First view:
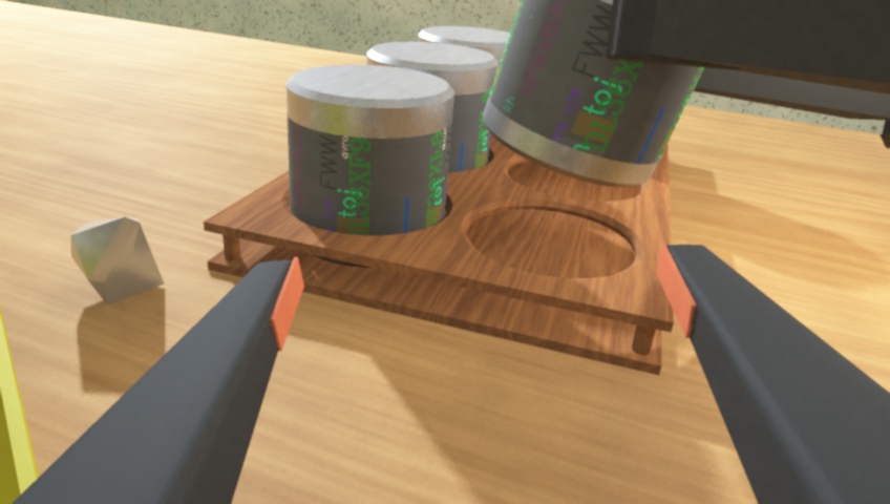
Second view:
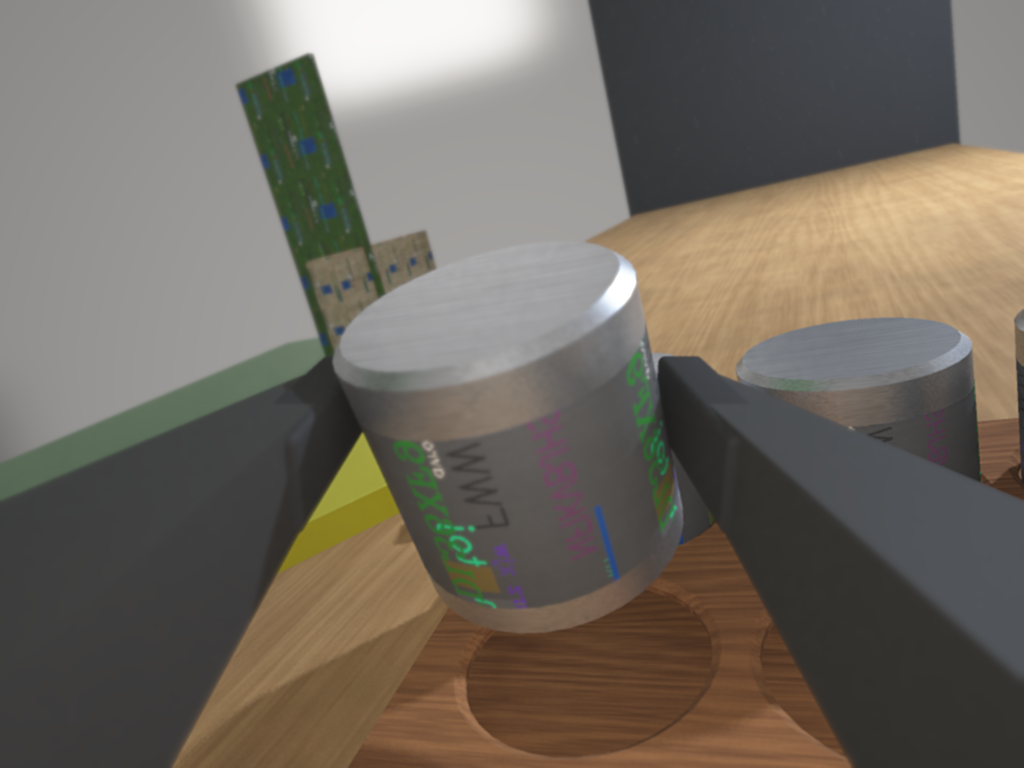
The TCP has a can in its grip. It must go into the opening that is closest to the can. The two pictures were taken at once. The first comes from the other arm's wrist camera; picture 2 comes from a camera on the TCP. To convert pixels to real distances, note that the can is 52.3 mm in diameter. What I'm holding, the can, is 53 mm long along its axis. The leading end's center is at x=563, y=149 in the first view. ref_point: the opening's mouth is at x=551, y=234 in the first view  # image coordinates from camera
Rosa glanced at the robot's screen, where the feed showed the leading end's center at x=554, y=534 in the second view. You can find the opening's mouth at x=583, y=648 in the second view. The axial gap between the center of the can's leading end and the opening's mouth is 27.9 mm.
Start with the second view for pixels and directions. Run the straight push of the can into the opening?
No. Tilt the can's top 3 degrees right and 12 degrees away from the camera, pivoting on its leading end. Then guide it straight in.
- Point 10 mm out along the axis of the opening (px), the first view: x=555, y=204
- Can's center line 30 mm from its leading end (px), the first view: x=604, y=50
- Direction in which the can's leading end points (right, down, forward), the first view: [-0.29, 0.84, 0.45]
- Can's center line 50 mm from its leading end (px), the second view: x=483, y=315
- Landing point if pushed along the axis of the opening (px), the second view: x=583, y=647
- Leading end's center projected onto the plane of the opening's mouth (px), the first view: x=550, y=233
